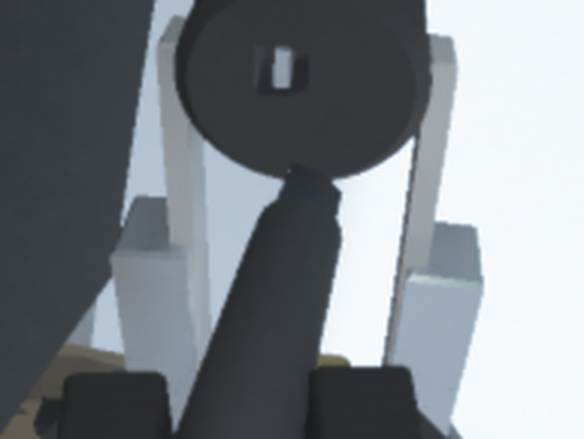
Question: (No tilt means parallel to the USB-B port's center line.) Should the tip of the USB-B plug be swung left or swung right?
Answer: It should be swung left.
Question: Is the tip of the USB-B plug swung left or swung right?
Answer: It's swung right.
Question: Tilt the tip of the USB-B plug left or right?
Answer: Left
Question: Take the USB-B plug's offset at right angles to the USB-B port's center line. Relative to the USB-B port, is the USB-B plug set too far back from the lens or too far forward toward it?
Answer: Too far back from the lens, 3 mm.
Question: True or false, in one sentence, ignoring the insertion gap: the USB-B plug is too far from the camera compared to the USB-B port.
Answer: True, it is too far from the camera.
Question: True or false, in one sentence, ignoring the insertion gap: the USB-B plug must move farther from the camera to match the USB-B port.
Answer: False, it must not move farther from the camera.
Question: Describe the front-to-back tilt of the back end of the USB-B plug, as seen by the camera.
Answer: Leaning toward the camera
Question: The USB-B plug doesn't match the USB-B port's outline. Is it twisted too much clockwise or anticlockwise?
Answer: clockwise
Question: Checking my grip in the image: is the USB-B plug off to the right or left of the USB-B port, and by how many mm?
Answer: Right, 6 mm
